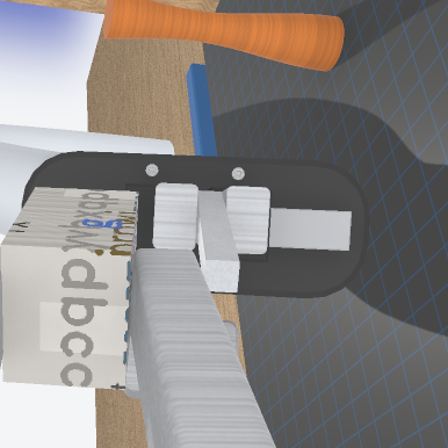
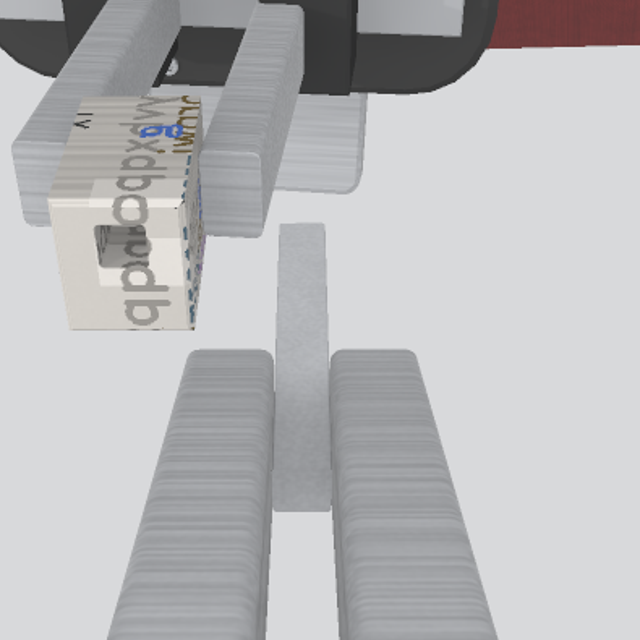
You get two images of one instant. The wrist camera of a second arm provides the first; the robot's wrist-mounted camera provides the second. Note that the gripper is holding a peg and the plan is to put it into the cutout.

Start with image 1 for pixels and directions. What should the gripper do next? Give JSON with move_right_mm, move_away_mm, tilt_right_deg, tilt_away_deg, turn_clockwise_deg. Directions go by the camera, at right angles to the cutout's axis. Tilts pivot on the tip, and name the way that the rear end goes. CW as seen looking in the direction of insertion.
{"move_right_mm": -29.7, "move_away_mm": -1.3, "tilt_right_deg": 0, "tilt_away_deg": 0, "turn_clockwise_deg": 0}
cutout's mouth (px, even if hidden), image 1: (86, 265)
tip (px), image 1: (221, 276)
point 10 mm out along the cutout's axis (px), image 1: (90, 250)
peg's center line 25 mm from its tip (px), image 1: (214, 239)
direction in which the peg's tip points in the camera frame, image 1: [-0.10, 0.35, -0.93]
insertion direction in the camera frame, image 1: [-0.10, 0.35, -0.93]
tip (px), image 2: (302, 242)
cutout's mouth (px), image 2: (121, 247)
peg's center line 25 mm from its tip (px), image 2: (302, 333)
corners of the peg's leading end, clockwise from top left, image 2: (279, 223), (325, 223), (324, 261), (279, 262)
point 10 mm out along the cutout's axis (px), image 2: (114, 281)
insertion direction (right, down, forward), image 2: [0.00, -0.64, 0.77]
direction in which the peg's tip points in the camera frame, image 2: [0.00, -0.64, 0.77]
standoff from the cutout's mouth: 0.4 mm
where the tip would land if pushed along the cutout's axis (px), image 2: (302, 241)
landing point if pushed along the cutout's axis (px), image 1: (221, 276)
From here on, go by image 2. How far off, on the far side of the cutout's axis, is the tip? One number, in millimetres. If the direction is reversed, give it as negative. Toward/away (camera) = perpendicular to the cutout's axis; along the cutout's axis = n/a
-5.5
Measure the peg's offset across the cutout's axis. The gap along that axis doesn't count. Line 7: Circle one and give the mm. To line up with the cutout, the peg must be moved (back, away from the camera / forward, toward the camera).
Back, away from the camera, 5.5 mm
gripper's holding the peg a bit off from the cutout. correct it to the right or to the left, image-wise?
to the left
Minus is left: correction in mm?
-29.2 mm
